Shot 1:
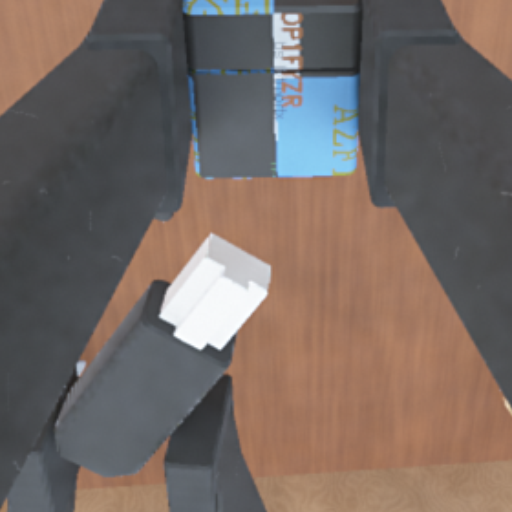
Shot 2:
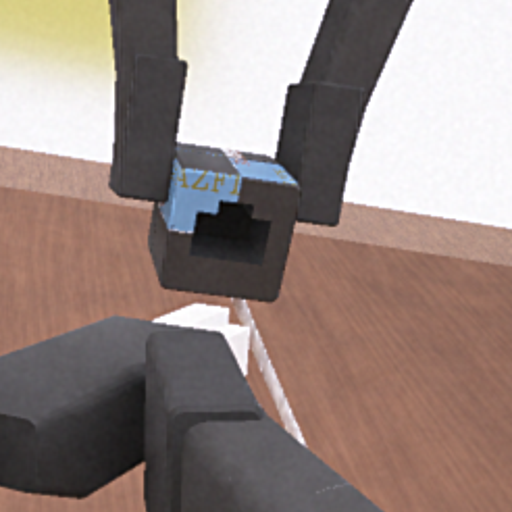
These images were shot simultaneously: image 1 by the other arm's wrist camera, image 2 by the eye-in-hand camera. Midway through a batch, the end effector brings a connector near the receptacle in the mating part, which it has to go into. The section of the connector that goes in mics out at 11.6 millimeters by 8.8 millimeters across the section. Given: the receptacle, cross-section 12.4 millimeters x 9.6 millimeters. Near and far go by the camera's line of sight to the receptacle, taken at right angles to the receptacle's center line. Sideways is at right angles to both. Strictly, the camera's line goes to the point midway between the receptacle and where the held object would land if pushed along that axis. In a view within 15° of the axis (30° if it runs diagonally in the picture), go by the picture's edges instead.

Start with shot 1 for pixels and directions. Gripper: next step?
Tilt the connector's tail end 33° right, pivoting on its tip. Twist it 8° clockwise, as seen from its tail end. Move the connector 5.9 mm right and 7.7 mm closer to the camera. Then slide it straight in.
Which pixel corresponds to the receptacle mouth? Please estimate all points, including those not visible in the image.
[275, 132]
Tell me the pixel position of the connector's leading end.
[239, 262]
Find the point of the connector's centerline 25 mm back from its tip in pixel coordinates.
[163, 356]
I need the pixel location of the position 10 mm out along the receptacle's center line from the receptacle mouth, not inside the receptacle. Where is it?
[276, 189]
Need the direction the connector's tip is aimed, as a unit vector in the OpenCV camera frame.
[0.56, -0.71, -0.42]
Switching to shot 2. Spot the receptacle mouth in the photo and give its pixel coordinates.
[229, 238]
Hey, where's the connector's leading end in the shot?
[210, 344]
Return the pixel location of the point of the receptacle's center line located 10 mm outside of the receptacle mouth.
[239, 255]
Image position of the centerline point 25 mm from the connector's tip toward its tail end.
[124, 385]
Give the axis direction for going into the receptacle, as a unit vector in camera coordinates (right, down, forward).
[-0.06, -0.47, 0.88]
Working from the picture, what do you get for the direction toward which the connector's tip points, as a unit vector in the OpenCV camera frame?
[0.48, -0.30, 0.82]
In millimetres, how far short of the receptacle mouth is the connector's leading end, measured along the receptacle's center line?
31.2 mm
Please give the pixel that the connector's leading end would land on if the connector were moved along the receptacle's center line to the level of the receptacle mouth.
[185, 278]
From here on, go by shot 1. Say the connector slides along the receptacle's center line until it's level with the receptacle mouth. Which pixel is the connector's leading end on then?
[231, 101]
